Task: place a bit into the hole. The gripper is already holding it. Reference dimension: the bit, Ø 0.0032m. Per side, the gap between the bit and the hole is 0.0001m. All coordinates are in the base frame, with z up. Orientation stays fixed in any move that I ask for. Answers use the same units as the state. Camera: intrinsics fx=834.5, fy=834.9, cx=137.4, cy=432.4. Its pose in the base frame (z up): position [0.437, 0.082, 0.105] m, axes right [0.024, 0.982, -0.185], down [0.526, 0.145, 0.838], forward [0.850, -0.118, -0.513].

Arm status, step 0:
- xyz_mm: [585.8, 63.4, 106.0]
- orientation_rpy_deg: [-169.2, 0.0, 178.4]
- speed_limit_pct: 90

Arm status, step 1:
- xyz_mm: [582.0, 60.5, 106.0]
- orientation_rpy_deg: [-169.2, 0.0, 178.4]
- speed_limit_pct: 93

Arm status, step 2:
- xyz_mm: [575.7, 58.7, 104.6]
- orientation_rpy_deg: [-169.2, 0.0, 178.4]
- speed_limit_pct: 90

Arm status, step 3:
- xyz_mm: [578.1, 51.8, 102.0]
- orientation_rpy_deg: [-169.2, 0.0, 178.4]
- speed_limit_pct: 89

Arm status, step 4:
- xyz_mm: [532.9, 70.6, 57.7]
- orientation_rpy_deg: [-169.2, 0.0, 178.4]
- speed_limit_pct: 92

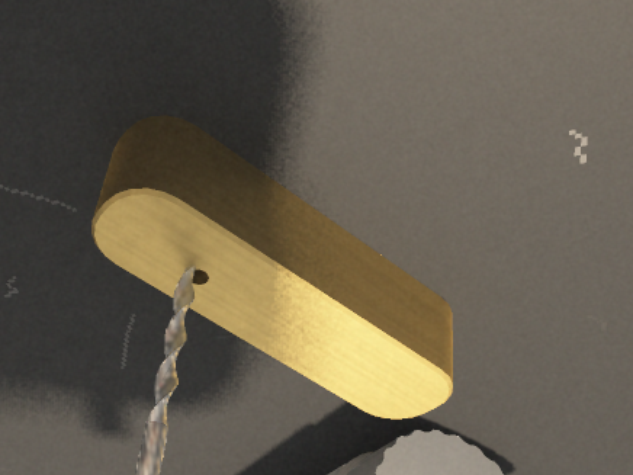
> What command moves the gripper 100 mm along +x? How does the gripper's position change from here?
[100.0, 0.0, 0.0]

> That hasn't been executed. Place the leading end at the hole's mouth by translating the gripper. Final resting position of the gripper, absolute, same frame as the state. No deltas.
[534.2, 71.9, 57.5]

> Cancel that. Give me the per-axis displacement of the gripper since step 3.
[-45.2, 18.8, -44.3]
